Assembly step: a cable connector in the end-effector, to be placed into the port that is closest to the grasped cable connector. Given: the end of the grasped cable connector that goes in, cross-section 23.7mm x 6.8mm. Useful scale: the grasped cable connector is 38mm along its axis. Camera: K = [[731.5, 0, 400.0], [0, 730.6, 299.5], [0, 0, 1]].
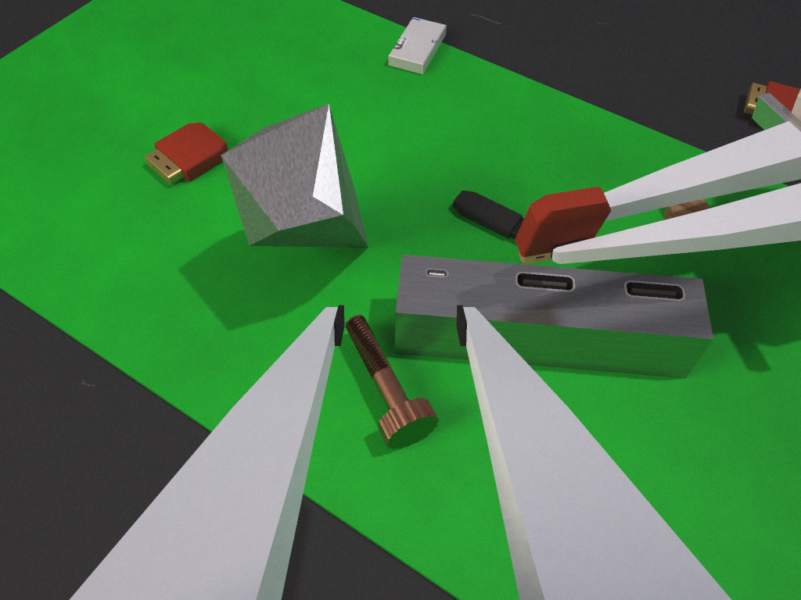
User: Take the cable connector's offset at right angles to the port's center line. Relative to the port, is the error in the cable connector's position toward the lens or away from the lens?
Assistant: Toward the lens

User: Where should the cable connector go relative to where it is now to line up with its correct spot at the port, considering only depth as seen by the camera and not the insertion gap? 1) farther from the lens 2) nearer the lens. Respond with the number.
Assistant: 1

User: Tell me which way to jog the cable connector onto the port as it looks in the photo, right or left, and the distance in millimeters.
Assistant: Right, 2.8 millimeters

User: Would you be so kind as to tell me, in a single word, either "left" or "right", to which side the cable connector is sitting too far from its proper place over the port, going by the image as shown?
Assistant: left

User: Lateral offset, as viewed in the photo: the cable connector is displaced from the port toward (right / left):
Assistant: Left

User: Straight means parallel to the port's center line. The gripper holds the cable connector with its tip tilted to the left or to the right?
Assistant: The tip is tilted to the left.

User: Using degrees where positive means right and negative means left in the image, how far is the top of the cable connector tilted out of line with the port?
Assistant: 7.0°

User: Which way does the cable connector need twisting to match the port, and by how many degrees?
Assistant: Clockwise, 20.2°

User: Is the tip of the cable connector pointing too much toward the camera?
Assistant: No

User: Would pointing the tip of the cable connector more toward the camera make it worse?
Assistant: No
